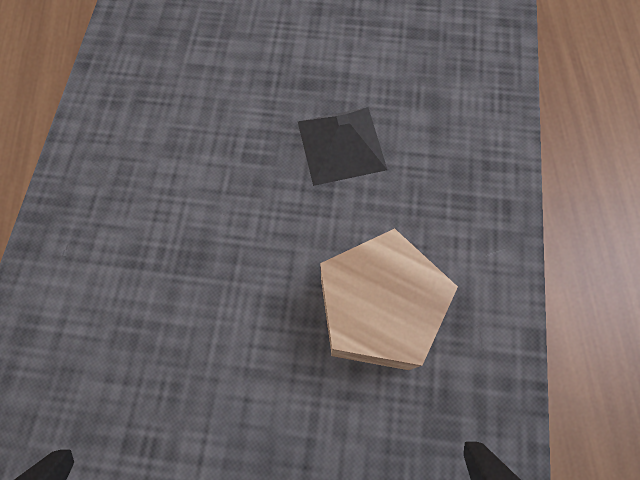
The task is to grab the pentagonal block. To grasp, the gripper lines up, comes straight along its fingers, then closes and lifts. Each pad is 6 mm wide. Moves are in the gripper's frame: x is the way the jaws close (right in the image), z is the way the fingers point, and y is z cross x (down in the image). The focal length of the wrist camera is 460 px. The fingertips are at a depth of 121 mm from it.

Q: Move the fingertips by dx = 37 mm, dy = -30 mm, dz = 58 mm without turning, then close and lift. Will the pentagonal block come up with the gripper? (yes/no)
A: no
